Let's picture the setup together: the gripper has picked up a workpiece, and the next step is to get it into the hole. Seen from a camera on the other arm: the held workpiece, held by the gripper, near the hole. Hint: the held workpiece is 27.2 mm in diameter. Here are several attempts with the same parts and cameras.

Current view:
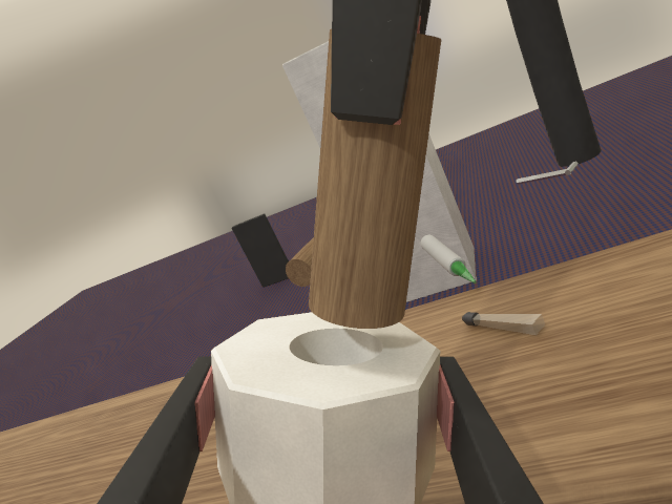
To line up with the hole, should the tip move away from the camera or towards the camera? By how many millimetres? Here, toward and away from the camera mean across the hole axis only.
away, 2.7 mm
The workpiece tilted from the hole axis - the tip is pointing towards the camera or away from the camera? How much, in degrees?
away, 4°
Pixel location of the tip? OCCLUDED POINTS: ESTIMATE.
(356, 307)
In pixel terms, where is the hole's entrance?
(336, 345)
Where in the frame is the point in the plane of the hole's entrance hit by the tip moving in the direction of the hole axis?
(356, 349)

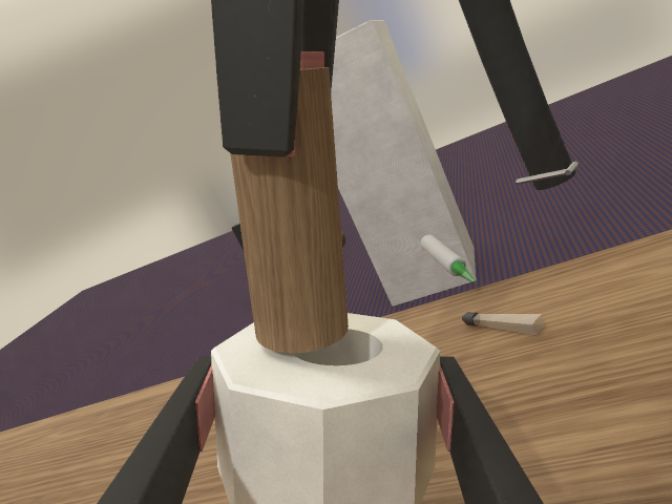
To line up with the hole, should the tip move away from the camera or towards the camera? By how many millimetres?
towards, 1.6 mm
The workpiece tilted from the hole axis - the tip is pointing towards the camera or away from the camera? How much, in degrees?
away, 6°
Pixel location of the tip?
(302, 329)
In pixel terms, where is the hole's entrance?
(336, 345)
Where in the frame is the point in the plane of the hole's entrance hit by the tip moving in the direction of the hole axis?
(302, 343)

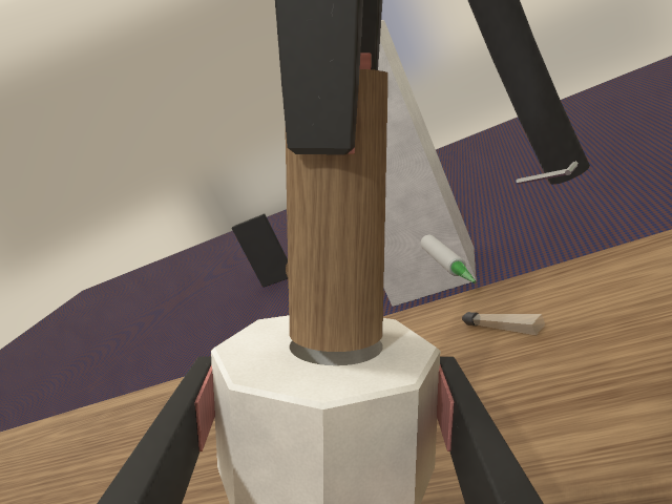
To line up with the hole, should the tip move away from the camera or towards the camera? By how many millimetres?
0.0 mm
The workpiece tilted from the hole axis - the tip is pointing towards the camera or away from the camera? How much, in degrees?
0°
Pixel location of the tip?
(336, 332)
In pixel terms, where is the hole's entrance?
(336, 345)
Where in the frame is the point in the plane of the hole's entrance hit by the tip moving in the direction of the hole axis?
(336, 345)

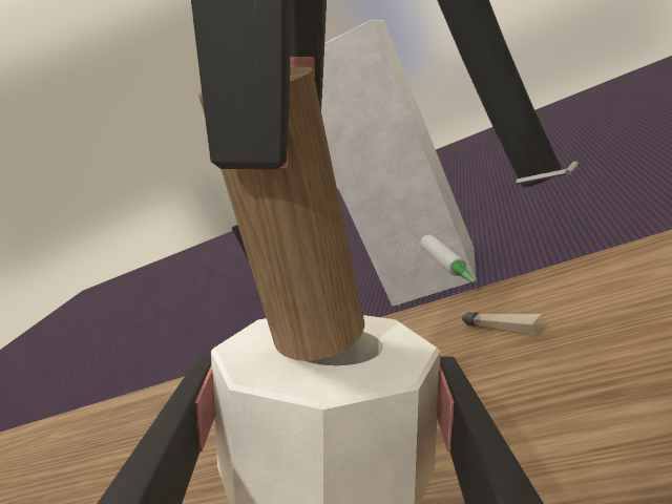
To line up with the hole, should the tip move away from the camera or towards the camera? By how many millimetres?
towards, 1.1 mm
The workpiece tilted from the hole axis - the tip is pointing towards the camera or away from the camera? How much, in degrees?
away, 14°
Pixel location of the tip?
(319, 330)
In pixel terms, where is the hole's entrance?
(336, 345)
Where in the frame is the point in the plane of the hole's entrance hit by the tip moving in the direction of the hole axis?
(319, 344)

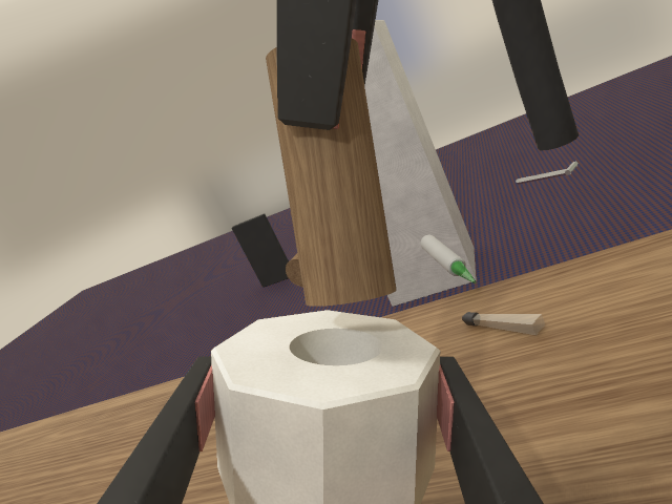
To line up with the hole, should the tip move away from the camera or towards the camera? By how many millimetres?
towards, 4.9 mm
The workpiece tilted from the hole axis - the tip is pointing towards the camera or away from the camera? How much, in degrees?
towards, 11°
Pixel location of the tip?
(351, 296)
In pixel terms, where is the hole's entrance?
(336, 345)
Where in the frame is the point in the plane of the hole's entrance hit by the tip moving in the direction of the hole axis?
(350, 339)

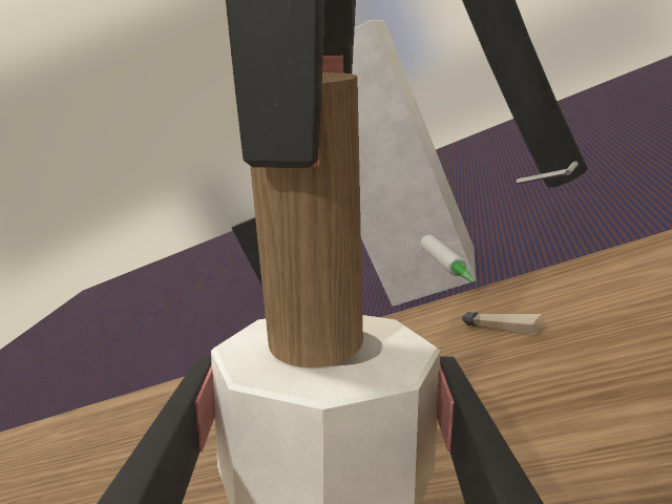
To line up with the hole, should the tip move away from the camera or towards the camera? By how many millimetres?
away, 2.4 mm
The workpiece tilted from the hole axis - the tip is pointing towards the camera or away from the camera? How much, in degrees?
away, 10°
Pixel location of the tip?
(315, 339)
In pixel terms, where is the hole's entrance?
(336, 345)
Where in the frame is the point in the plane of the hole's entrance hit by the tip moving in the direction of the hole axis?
(315, 348)

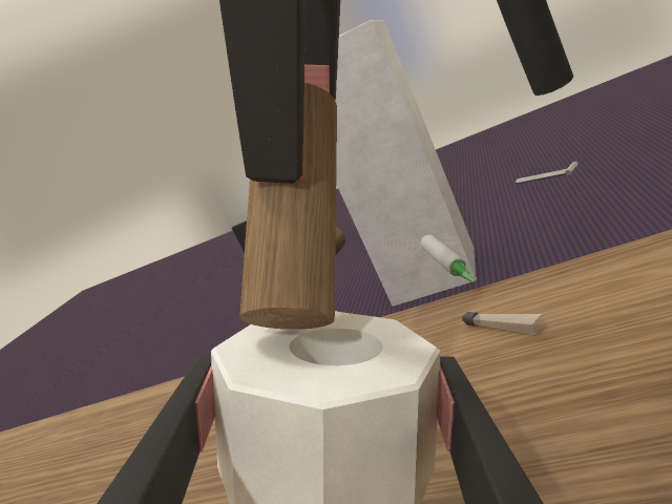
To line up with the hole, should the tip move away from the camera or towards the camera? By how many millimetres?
away, 0.1 mm
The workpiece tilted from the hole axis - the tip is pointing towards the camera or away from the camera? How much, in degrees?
towards, 34°
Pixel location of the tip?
(287, 319)
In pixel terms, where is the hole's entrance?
(336, 345)
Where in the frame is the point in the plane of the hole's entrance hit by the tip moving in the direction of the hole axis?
(288, 346)
